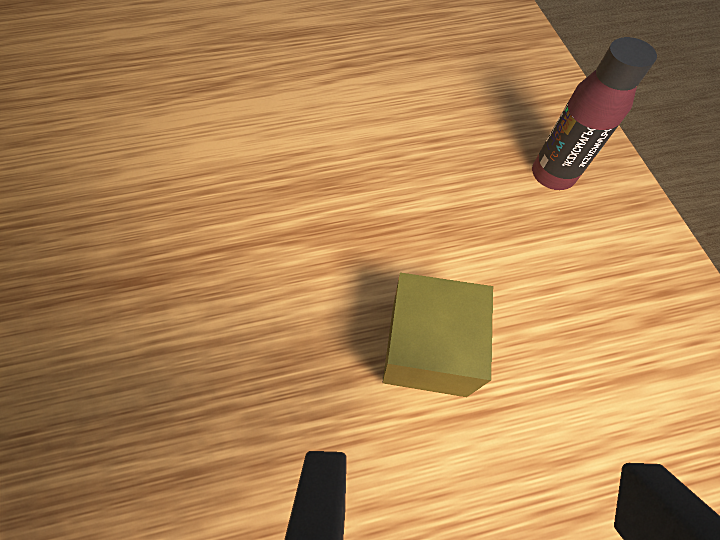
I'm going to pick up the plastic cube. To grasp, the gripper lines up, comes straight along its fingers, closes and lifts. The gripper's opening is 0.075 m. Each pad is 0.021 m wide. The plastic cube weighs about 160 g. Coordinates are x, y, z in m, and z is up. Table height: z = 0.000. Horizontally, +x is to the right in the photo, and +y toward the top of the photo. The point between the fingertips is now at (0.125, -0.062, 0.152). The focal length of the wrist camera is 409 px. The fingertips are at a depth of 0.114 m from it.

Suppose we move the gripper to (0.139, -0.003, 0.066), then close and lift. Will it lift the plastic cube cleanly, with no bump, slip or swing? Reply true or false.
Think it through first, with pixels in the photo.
Open fingertips: (378, 354) and (518, 358)
Their height above the table: 0.066 m
Way in: clear.
Between the pads: nothing. They close 0.004 m short of it.
Answer: false

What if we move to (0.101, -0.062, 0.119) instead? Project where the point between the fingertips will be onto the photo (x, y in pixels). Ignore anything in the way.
(387, 485)

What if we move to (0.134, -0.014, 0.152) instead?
(489, 323)
